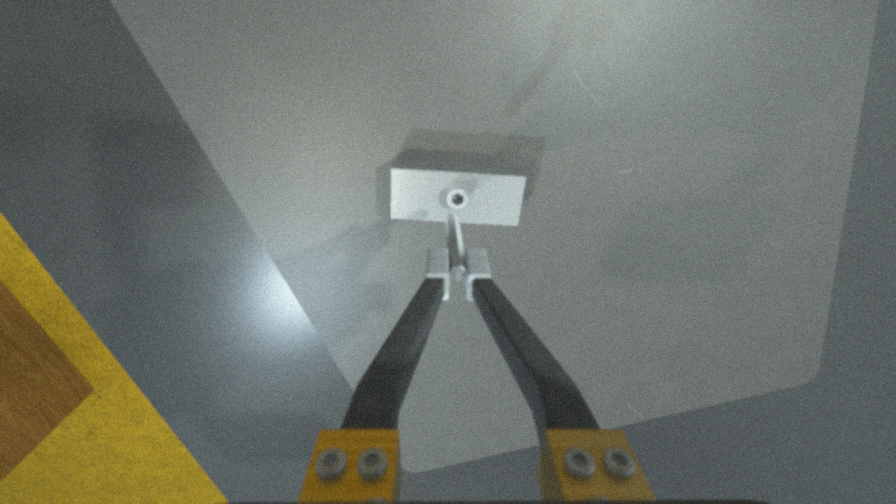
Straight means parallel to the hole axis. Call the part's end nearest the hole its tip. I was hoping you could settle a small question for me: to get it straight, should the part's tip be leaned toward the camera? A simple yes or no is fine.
Yes

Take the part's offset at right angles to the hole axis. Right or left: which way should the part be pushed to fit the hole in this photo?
It should be pushed to the right.

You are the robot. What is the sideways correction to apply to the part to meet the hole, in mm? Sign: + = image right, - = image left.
+4.4 mm

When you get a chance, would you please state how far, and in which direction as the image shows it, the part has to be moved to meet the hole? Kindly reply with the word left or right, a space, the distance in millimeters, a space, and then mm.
right 4.4 mm

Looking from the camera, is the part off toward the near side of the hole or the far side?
Far side

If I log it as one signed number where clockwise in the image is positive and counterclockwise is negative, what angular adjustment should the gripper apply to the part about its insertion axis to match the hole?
-13°

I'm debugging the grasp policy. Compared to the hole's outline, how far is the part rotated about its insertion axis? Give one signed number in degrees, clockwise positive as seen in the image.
13°
